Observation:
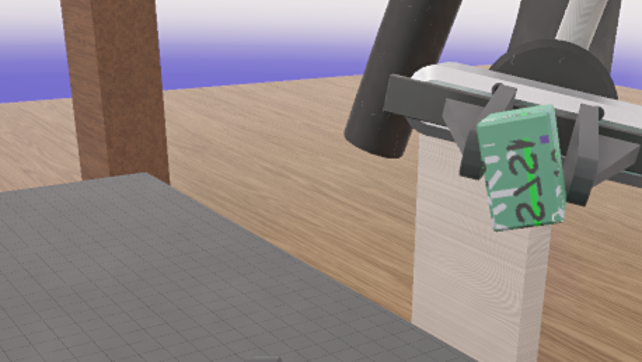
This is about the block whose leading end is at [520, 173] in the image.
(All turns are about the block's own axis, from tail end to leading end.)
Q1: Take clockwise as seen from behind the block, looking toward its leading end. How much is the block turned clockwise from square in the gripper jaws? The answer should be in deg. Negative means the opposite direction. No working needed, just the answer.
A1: 23

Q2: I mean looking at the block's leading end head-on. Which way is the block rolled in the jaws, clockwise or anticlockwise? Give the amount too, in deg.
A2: 23° anticlockwise
